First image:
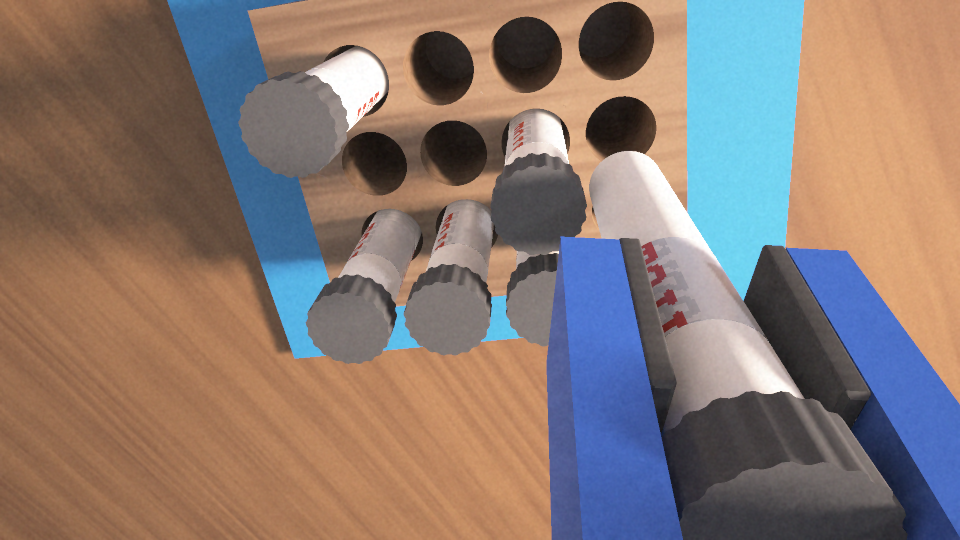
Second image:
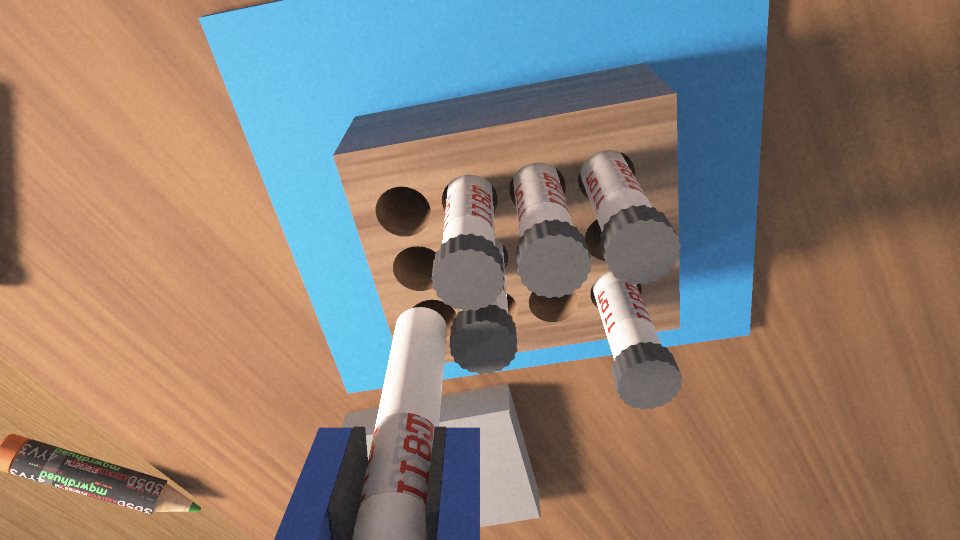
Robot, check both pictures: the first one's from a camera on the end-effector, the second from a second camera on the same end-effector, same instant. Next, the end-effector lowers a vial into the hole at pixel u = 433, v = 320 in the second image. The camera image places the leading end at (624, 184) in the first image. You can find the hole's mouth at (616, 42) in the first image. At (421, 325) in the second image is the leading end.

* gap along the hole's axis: 32.1 mm
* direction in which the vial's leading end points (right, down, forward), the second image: [0.00, -0.52, 0.86]
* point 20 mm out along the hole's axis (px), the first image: (629, 55)
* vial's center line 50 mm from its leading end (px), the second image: (400, 479)
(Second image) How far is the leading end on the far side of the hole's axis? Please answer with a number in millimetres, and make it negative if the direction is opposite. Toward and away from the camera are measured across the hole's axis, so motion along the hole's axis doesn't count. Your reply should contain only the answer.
-21.2
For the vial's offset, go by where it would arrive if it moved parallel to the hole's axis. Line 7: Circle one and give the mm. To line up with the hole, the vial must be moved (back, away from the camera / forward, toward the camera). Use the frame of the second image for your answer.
Back, away from the camera, 21.2 mm
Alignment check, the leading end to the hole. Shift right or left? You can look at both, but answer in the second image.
right
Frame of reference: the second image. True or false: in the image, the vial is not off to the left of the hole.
False
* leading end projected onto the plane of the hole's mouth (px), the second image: (429, 264)
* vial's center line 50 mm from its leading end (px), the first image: (688, 330)
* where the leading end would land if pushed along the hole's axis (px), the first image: (605, 138)
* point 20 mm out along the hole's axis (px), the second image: (429, 359)
